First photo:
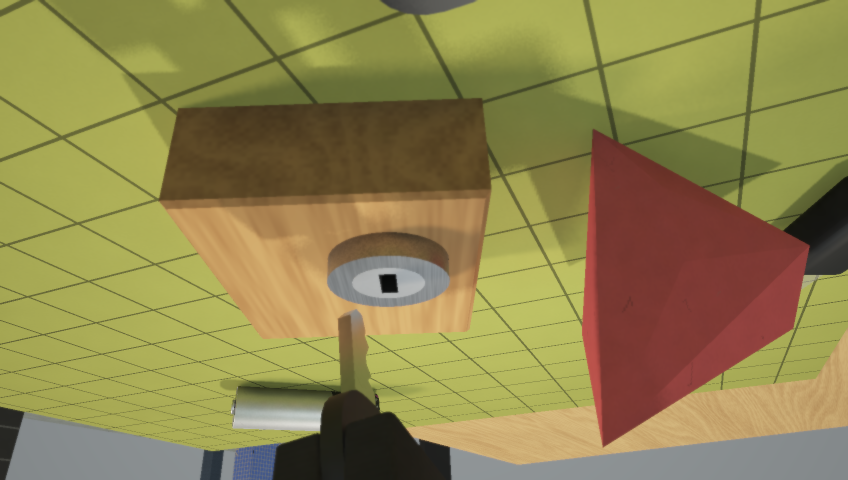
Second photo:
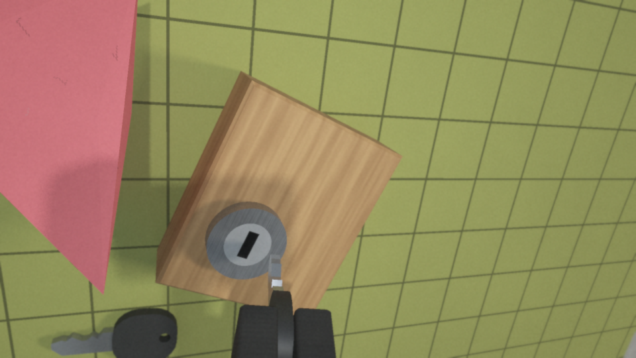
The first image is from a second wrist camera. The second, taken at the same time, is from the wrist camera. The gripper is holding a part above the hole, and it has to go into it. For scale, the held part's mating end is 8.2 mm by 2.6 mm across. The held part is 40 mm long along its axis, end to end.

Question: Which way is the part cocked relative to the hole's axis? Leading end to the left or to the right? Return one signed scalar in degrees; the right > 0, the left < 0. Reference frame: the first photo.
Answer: -5

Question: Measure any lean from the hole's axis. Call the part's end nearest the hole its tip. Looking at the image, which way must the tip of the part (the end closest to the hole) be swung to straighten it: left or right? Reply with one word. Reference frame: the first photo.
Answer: right

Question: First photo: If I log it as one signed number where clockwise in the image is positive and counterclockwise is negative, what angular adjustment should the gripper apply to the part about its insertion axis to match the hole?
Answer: 19°

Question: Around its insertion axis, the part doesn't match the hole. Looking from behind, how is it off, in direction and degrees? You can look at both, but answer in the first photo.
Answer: Counter-clockwise by 19°

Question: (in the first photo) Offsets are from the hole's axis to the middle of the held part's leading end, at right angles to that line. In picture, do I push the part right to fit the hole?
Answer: Yes

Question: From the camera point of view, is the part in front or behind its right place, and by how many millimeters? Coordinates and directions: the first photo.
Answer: Behind, 1.9 mm

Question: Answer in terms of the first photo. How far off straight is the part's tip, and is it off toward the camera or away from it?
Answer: 14°, away from the camera

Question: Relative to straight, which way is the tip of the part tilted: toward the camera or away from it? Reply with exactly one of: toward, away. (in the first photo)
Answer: away

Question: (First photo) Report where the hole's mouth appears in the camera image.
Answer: (388, 283)

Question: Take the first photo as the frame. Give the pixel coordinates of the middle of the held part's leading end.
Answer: (353, 314)

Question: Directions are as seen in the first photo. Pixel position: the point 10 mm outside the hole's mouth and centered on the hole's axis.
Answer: (389, 332)

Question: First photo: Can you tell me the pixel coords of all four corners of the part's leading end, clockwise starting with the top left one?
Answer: (344, 313), (356, 308), (362, 315), (349, 319)

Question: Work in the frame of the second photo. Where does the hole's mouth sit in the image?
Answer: (247, 245)

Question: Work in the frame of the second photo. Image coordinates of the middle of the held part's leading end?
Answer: (274, 257)

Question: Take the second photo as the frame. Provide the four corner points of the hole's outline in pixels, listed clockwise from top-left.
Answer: (249, 230), (259, 234), (246, 259), (236, 256)

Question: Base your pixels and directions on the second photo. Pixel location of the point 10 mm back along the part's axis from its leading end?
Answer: (275, 282)

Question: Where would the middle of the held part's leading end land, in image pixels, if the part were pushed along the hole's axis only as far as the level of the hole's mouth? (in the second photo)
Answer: (270, 248)

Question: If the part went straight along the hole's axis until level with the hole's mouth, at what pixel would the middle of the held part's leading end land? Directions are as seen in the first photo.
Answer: (353, 287)

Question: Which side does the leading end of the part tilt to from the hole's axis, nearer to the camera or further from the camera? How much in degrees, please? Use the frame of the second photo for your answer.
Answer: 6° nearer

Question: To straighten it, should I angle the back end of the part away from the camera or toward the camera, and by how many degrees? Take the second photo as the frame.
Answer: Toward the camera, 6 degrees
